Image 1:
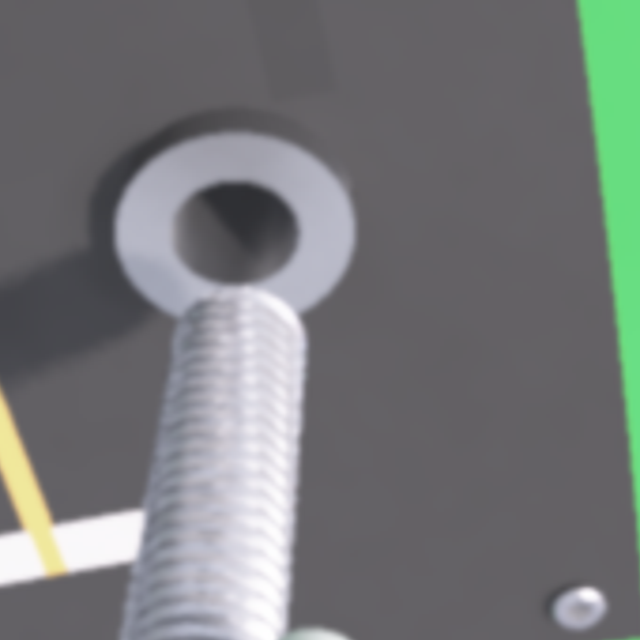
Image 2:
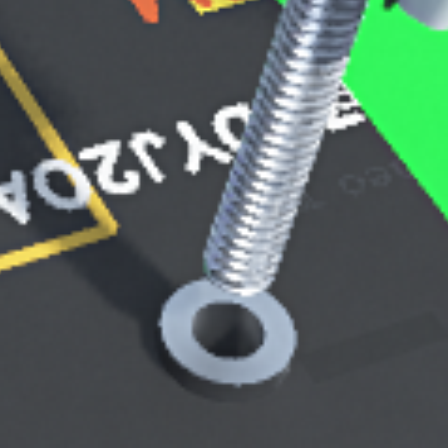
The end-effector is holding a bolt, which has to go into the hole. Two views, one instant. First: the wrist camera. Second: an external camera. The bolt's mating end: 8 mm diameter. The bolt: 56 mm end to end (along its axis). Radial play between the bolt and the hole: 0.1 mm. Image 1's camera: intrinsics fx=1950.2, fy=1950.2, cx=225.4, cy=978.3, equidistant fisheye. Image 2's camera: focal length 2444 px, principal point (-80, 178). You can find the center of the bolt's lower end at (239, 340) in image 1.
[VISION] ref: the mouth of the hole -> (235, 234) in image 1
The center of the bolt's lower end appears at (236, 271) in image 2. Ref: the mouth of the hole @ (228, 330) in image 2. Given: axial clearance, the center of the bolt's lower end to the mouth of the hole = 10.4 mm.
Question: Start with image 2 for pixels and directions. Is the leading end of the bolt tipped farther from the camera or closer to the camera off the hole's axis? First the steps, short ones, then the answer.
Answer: If it were straight, the bolt would be seen about 42° from end-on
It's seen about 48° from end-on
Its tail end leans 48 - 42 = 6° farther from the camera, so its leading end points closer to the camera
Answer: Closer
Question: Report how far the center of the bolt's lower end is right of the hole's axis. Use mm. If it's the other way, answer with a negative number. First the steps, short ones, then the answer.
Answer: Leading end at (236, 271), hole at (228, 330)
Gap along the axis ≈ 10.4 mm
Pushed straight in, it lands at (220, 332)
Its miss has a component of 6.6 px left
Scale that way ≈ 9.07 px/mm
Offset = 6.6 / 9.07 = 0.7 mm
Answer: -0.7
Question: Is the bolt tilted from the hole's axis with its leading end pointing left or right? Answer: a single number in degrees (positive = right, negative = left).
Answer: -3
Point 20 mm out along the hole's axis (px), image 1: (237, 426)
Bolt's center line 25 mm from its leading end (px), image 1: (208, 594)
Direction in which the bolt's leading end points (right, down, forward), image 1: [0.07, -0.76, 0.65]
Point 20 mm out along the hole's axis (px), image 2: (259, 209)
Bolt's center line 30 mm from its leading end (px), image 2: (307, 57)
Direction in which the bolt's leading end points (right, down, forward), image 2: [-0.15, 0.73, 0.66]
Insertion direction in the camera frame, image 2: [-0.08, 0.68, 0.73]
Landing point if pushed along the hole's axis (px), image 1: (238, 246)
